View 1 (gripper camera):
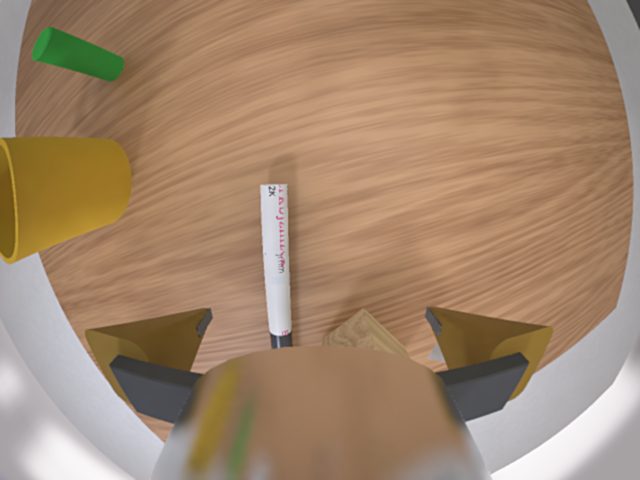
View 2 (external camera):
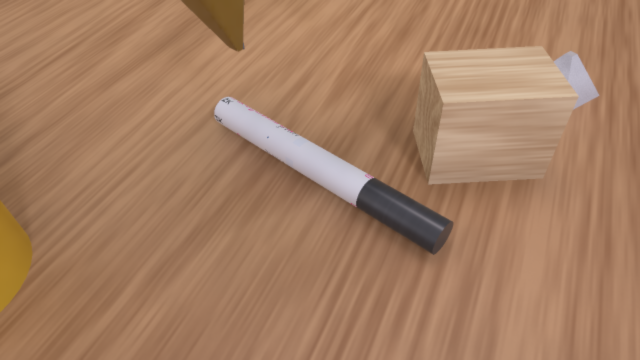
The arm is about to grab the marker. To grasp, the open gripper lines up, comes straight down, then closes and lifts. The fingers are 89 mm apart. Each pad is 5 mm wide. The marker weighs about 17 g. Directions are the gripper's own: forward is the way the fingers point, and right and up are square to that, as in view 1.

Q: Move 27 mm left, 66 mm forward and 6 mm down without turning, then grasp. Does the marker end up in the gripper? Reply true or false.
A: true
